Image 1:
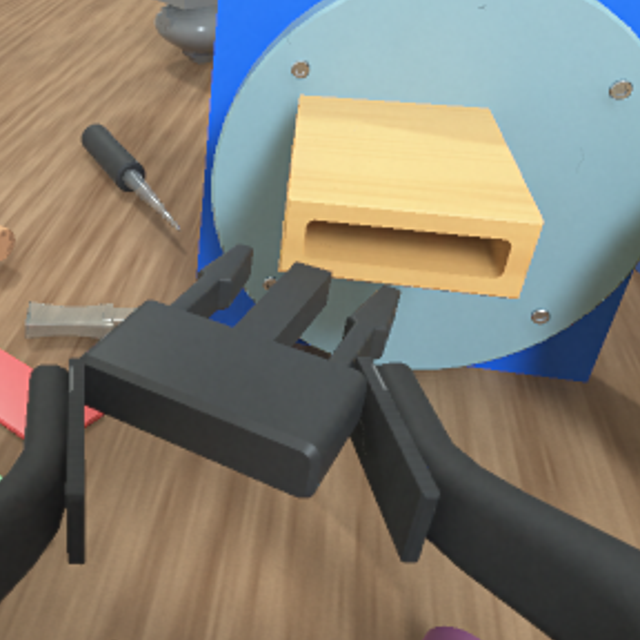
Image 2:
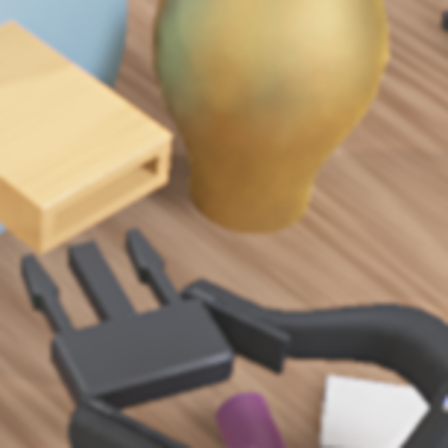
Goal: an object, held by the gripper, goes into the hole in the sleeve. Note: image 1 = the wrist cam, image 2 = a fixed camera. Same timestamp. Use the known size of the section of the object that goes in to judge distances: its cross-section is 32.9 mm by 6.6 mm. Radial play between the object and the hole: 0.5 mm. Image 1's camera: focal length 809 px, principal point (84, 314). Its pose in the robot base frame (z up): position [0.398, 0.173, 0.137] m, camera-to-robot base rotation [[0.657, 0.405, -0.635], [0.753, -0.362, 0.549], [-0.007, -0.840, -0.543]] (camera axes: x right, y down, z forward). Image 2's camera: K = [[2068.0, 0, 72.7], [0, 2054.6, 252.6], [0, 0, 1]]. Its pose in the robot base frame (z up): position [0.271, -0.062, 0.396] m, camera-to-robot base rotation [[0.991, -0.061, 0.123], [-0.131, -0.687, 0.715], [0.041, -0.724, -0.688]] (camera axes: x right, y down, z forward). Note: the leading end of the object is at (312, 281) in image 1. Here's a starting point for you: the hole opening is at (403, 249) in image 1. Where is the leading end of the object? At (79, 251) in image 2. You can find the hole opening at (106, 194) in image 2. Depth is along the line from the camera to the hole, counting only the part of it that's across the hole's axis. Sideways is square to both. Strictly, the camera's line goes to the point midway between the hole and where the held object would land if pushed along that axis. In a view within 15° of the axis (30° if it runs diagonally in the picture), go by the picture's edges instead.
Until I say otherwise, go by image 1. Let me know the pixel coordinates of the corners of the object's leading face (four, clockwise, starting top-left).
(237, 242), (401, 290), (393, 323), (233, 274)

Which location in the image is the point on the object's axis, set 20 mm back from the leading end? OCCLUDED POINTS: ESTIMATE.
(265, 335)

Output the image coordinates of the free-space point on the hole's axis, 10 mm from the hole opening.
(407, 277)

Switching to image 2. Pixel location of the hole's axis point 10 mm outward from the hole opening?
(135, 216)

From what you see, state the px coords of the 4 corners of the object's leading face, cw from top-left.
(20, 255), (138, 227), (137, 247), (20, 276)

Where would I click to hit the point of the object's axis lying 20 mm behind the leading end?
(112, 308)

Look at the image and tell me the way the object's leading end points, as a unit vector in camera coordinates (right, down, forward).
[-0.37, -0.65, 0.66]

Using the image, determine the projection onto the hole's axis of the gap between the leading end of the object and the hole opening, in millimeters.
7

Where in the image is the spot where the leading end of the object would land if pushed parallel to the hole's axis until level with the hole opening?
(59, 235)

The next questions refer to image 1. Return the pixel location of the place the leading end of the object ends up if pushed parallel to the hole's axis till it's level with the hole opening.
(313, 262)

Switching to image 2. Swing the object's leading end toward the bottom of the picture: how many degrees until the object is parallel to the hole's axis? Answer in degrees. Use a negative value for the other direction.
16

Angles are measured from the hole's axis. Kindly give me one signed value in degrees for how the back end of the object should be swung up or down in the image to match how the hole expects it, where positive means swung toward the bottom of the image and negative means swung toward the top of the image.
-16°

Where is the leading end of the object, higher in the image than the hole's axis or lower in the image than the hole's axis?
Lower

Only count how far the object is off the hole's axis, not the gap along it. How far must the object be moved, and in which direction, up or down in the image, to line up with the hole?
15 mm up

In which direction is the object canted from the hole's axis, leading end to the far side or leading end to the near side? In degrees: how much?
13 degrees to the far side

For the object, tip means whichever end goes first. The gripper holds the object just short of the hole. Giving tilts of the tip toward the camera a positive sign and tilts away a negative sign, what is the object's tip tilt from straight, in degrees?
-13°

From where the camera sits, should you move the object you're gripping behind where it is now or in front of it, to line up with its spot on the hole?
Behind
